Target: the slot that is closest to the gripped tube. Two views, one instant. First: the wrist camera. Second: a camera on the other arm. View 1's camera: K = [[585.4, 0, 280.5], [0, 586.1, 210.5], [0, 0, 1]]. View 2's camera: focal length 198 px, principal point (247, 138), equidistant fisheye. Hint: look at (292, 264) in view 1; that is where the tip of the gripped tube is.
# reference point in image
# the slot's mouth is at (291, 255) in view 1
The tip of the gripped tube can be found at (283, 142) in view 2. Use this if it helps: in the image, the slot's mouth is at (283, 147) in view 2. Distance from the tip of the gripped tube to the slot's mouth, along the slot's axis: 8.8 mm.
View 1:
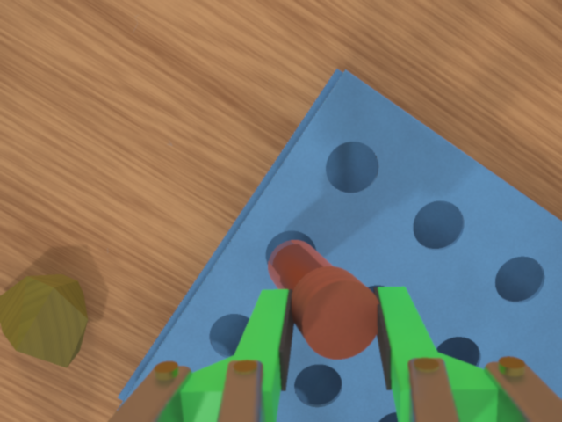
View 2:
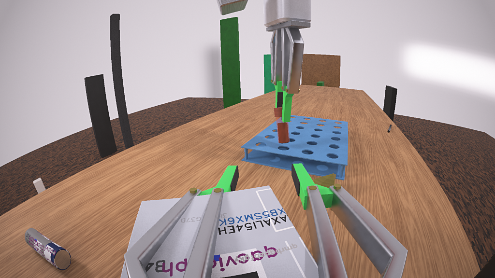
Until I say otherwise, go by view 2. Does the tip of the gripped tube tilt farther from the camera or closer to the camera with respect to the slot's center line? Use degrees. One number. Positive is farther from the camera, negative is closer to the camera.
-10
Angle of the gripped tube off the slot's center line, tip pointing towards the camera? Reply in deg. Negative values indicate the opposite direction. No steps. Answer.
10
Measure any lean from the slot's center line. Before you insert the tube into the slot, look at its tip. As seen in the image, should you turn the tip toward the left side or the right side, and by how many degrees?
The left side, 7 degrees
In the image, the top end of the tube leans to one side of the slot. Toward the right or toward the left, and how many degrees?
Toward the left, 7°
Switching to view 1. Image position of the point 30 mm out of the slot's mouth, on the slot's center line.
(296, 289)
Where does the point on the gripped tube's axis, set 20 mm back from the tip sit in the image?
(309, 283)
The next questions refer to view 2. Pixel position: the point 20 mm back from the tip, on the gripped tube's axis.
(282, 128)
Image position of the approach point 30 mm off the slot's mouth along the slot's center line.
(284, 128)
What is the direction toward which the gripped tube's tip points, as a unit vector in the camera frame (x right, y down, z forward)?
[0.11, 0.98, 0.18]
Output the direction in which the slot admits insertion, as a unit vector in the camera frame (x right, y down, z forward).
[0.03, 0.93, 0.35]
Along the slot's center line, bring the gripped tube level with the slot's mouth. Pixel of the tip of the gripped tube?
(283, 147)
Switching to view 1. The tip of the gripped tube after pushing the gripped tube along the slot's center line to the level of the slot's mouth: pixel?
(291, 255)
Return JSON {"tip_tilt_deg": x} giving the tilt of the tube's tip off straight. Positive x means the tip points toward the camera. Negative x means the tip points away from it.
{"tip_tilt_deg": -2}
